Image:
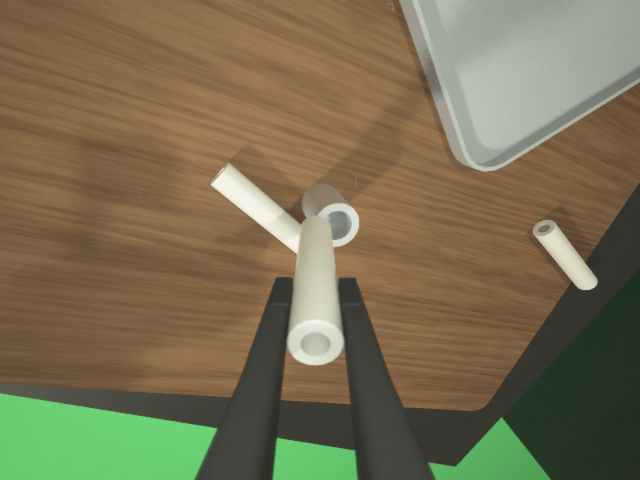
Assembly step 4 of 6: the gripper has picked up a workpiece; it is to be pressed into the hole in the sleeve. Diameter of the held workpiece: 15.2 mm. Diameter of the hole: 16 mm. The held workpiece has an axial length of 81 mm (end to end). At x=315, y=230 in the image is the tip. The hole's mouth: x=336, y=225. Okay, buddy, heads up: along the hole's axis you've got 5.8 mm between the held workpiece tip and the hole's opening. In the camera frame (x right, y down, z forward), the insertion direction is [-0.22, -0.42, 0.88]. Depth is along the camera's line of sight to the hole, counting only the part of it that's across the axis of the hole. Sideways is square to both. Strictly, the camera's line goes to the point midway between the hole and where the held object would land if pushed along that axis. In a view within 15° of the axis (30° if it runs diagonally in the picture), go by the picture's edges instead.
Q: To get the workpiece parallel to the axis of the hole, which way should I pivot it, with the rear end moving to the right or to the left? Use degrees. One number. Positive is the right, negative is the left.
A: 10
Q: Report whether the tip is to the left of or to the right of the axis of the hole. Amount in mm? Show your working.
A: Tip at x=315, y=230, hole at x=336, y=225
Gap along the axis ≈ 5.8 mm
Pushed straight in, it lands at x=313, y=225
Its miss has a component of 20.1 px to the left
Scale that way ≈ 1.97 px/mm
Offset = 20.1 / 1.97 = 10.2 mm
Answer: 10.2 mm left
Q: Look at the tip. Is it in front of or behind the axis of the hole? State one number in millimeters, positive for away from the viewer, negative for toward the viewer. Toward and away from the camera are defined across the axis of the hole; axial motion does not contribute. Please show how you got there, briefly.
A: Tip at x=315, y=230, hole at x=336, y=225
Gap along the axis ≈ 5.8 mm
Pushed straight in, it lands at x=313, y=225
Its miss has a component of 12.1 px toward the viewer
Scale that way ≈ 1.77 px/mm
Offset = 12.1 / 1.77 = 6.8 mm
Answer: -6.8
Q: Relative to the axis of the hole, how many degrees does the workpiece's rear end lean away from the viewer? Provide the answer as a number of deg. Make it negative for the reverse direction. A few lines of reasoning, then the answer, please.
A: Tip at x=315, y=230
50 mm back along its center line: x=315, y=283
If it were straight, that would be at x=344, y=285
The difference has a component of 14.6 px toward the viewer
At about 2.33 px/mm, that's 14.6 / 2.33 = 6.3 mm
Its rear end leans asin(6.3 / 50) = 7° that way, so its tip points away from the viewer
Answer: -7
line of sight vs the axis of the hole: 27 deg
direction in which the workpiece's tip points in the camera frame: [-0.01, -0.40, 0.92]
